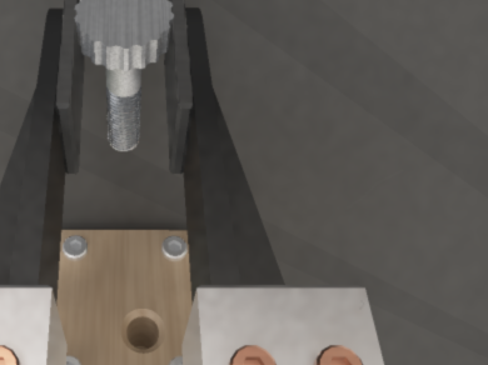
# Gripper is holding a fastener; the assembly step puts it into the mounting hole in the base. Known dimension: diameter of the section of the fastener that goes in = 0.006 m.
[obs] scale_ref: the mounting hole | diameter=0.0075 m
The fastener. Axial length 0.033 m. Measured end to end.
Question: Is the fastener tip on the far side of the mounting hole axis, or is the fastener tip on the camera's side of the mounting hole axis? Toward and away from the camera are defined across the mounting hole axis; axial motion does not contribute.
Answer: far side
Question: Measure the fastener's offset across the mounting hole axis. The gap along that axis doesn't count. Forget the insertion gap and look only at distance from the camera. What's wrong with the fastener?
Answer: Too far from the camera.
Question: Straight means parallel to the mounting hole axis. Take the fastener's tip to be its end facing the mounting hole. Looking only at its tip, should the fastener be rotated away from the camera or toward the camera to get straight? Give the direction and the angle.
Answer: Toward the camera, 5°
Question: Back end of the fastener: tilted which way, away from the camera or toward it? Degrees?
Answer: Toward the camera, 5°
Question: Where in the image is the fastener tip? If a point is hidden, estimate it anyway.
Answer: (123, 138)
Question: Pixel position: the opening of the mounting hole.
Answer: (142, 330)
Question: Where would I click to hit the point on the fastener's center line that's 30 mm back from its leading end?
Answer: (123, 27)
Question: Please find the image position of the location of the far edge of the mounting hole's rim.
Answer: (143, 314)
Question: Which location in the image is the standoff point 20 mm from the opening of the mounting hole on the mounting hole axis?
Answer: (146, 291)
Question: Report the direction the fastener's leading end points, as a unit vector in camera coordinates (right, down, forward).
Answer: [0.00, 0.62, 0.79]
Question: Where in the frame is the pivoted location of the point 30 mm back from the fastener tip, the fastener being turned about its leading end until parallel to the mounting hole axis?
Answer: (125, 16)
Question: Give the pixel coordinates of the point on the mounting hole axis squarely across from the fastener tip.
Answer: (151, 217)
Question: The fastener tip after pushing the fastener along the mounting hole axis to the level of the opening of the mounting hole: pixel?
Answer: (122, 261)
